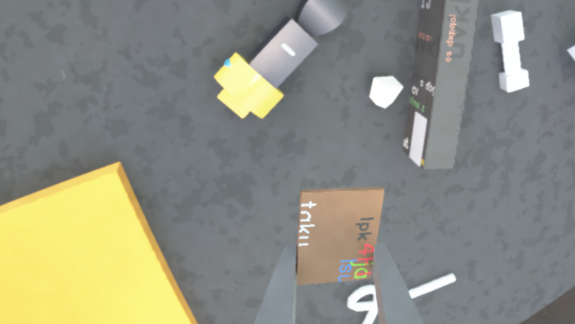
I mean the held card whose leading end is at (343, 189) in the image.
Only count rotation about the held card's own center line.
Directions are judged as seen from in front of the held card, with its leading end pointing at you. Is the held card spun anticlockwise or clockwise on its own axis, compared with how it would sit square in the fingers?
Anticlockwise
